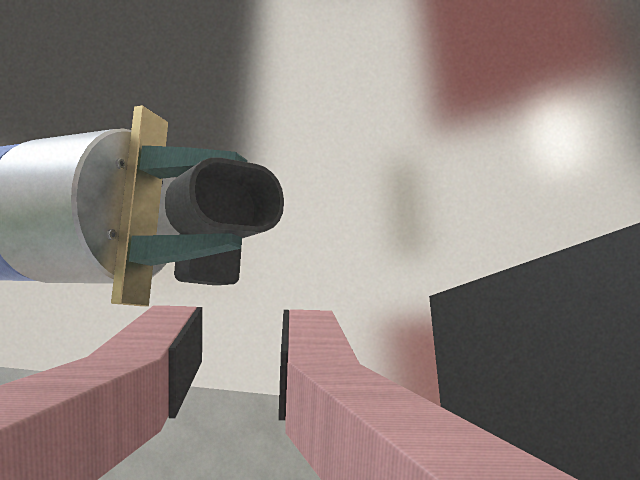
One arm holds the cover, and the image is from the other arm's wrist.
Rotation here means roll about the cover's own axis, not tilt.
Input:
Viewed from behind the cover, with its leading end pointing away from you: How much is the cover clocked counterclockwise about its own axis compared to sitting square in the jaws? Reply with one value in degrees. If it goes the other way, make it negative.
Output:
-5
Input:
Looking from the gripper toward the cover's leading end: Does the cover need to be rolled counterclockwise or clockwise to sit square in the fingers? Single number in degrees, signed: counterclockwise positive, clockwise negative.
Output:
5
